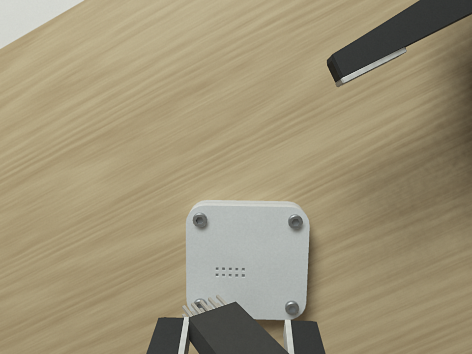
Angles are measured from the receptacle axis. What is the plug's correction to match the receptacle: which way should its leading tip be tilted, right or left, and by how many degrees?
Right, 35 degrees

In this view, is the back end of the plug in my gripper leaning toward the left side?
No

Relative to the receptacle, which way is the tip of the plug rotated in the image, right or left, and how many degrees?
Left, 35 degrees

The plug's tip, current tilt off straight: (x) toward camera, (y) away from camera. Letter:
x

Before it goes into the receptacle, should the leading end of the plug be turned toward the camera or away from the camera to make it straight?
away

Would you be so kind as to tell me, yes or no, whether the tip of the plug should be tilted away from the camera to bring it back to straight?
Yes

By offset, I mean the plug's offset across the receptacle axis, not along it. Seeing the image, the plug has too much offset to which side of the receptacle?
The left

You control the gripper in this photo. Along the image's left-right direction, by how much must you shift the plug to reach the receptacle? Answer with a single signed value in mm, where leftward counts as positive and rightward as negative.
-8 mm

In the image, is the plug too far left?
Yes

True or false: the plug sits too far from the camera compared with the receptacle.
False

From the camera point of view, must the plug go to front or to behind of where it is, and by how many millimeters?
To behind, 8 mm

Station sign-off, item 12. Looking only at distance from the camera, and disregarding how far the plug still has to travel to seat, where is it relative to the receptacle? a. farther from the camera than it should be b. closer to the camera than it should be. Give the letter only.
b
